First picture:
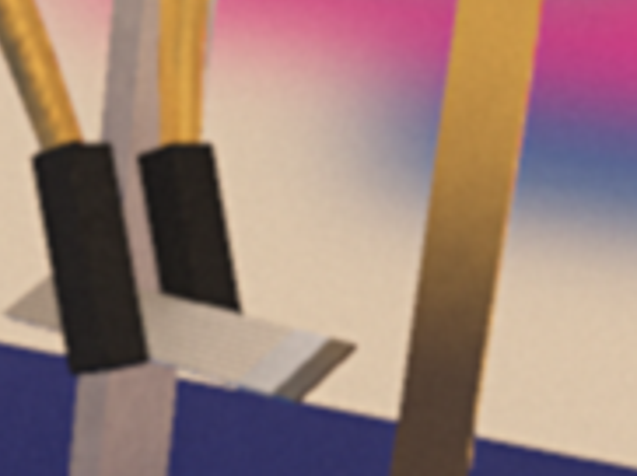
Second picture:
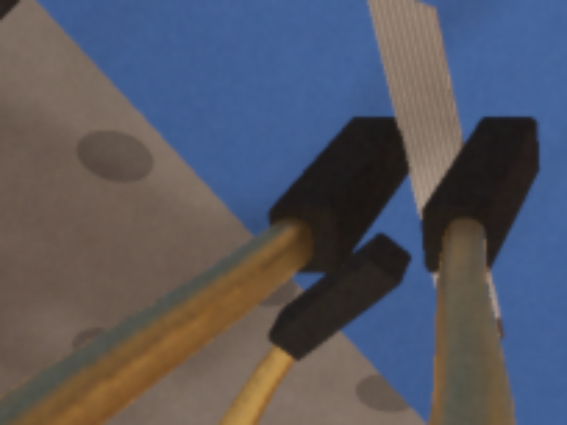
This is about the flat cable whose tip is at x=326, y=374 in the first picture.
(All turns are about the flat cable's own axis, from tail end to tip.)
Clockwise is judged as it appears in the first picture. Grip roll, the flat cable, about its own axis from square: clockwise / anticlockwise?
anticlockwise

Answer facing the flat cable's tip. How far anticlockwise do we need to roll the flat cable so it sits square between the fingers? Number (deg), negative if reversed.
-31

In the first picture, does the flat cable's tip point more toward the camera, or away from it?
toward

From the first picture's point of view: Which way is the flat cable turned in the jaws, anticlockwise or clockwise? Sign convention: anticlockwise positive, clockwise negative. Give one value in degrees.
31

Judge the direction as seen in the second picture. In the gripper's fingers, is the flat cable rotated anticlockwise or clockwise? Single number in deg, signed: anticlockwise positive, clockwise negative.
-31
